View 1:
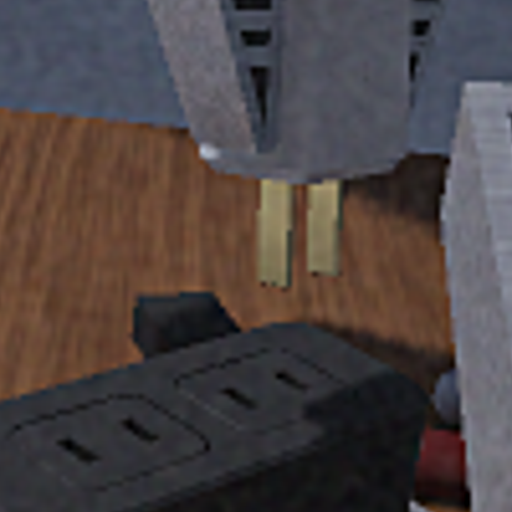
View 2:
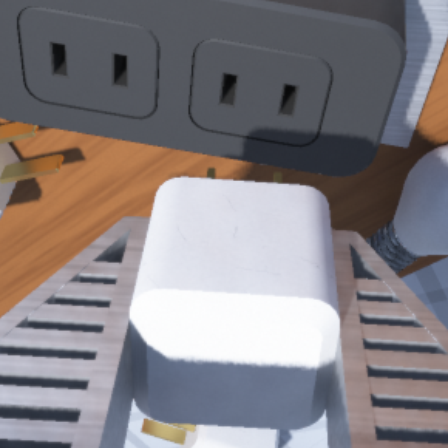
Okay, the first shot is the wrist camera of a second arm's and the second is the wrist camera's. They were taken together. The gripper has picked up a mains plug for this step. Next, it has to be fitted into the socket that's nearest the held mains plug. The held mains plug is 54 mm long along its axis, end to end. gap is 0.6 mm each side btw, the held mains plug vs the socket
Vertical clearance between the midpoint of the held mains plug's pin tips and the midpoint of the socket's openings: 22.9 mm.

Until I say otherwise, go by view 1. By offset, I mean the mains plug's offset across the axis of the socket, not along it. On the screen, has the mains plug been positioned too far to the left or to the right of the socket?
It has been positioned too far to the right.
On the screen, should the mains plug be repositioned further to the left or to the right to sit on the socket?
It should be repositioned further to the left.
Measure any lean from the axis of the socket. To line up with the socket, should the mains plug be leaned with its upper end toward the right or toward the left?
Its upper end should be leaned toward the right.
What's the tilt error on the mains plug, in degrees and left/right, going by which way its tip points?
7° right
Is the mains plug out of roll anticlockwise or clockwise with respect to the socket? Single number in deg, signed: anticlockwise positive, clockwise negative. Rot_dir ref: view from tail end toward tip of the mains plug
4
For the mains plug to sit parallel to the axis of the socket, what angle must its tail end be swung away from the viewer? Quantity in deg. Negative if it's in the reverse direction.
-10
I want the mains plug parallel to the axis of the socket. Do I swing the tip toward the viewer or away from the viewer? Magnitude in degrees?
away, 10 degrees
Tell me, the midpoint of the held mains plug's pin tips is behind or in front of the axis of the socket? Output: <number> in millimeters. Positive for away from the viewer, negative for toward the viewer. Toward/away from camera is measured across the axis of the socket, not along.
-3
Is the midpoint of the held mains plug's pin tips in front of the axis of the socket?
yes
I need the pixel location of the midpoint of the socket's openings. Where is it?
(267, 388)
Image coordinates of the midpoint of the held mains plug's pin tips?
(299, 280)
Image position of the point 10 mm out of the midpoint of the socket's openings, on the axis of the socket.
(274, 338)
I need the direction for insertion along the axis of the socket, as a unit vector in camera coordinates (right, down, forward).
[-0.12, 0.92, 0.38]
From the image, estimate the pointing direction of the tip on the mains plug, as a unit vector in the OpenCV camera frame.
[-0.02, 0.98, 0.21]
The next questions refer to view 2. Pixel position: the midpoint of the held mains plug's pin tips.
(244, 183)
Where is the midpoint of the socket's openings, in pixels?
(258, 95)
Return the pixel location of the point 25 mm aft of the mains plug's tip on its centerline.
(239, 258)
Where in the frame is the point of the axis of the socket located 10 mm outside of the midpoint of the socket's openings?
(253, 125)
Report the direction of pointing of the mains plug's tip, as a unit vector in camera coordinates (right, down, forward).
[0.01, -0.64, 0.77]
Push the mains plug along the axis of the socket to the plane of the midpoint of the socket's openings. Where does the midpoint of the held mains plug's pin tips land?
(256, 111)
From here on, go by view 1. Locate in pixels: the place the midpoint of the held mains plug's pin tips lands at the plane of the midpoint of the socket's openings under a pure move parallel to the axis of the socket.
(282, 398)
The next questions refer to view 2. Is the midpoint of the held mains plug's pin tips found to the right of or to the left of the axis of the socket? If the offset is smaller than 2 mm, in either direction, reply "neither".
neither
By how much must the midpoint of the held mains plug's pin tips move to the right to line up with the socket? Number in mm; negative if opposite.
0
